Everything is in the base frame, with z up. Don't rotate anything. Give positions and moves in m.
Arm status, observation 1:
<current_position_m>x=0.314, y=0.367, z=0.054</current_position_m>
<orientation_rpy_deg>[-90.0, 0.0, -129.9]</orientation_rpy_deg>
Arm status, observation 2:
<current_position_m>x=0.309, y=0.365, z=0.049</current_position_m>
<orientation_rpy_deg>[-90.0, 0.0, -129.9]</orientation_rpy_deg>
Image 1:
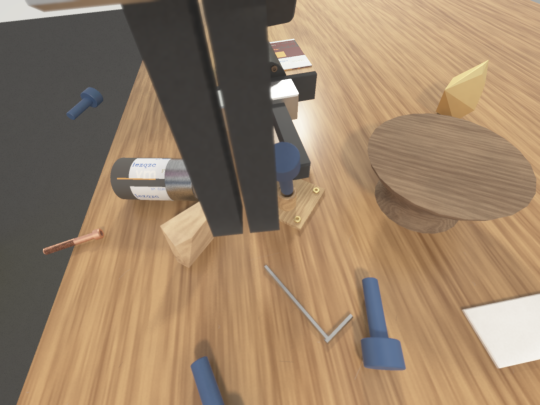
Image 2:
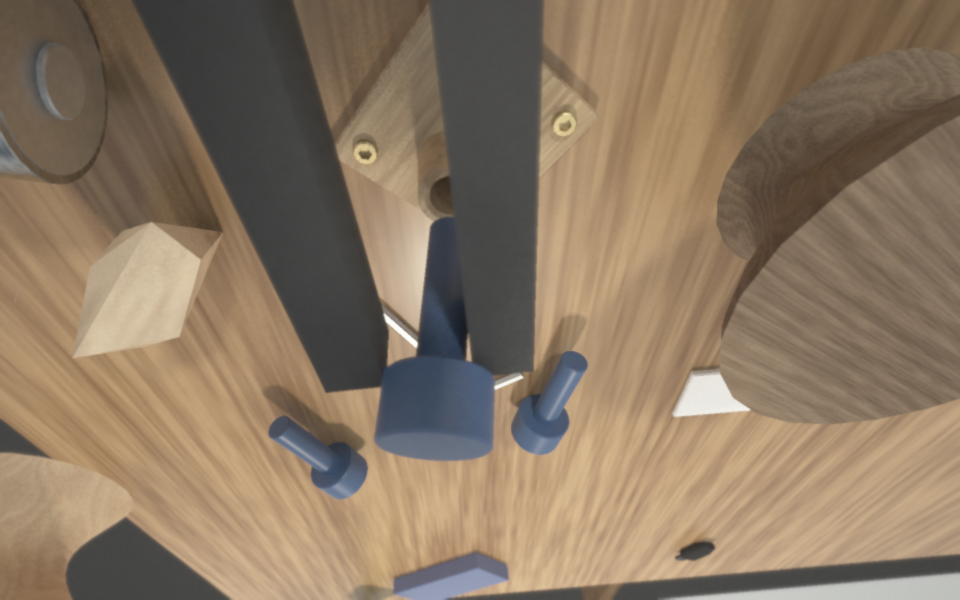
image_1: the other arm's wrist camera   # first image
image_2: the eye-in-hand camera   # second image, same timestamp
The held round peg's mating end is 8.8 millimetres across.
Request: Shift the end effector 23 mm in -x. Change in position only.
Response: x=-0.023, y=0.000, z=0.000
